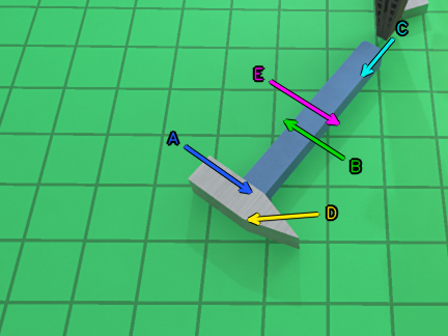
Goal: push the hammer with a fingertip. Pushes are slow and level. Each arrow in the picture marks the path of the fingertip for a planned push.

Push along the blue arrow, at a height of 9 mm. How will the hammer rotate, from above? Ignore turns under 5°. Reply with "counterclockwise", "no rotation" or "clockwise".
no rotation
